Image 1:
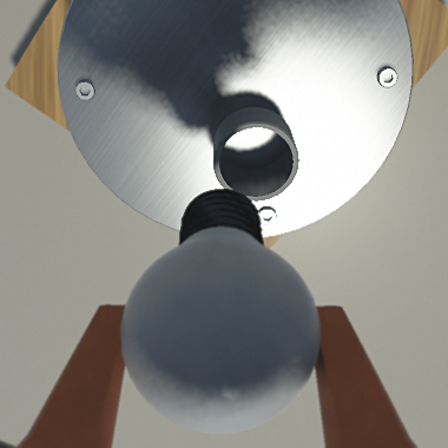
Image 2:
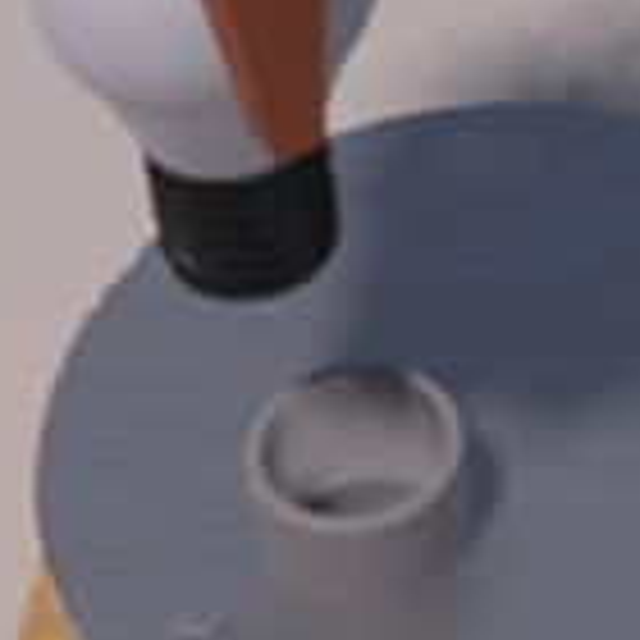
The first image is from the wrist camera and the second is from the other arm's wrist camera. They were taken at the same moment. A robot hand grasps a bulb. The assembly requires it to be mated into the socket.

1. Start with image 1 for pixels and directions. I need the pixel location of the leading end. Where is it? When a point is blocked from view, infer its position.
(221, 222)

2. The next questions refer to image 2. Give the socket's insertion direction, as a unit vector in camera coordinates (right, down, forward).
[-0.01, 0.75, 0.66]

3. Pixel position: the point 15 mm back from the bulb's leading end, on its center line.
(233, 126)

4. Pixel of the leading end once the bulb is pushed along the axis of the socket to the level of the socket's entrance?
(279, 404)

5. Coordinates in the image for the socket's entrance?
(354, 442)

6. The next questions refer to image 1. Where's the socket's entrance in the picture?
(256, 163)

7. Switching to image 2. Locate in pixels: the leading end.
(252, 241)

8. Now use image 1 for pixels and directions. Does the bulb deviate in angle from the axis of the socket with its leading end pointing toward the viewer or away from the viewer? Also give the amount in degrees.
0°

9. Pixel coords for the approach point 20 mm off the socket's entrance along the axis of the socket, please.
(261, 199)

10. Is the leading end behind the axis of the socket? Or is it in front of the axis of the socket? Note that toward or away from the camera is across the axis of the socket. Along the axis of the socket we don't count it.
Behind

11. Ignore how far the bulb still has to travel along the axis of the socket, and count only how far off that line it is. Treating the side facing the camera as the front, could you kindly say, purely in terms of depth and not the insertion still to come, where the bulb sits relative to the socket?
Behind it

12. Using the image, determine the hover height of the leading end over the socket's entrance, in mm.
23

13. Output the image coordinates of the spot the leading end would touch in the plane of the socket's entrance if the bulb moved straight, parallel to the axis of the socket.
(221, 176)

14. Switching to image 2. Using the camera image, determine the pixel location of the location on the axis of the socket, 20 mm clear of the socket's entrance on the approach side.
(334, 304)

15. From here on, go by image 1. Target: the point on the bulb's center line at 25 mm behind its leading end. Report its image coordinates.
(220, 293)
